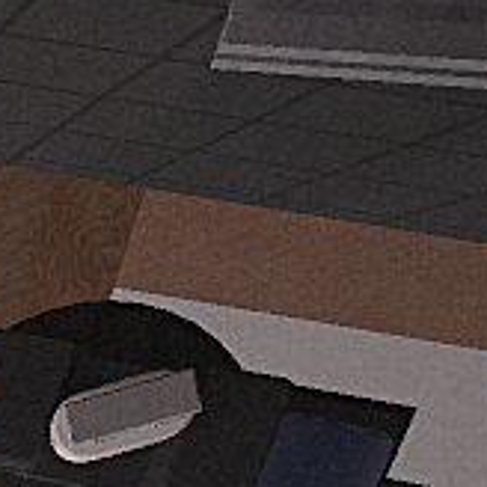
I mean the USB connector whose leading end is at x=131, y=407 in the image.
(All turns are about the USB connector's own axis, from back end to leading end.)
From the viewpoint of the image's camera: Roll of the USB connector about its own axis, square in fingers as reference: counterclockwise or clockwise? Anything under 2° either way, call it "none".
Counterclockwise

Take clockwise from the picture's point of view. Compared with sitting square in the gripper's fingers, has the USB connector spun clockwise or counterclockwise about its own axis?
Counterclockwise
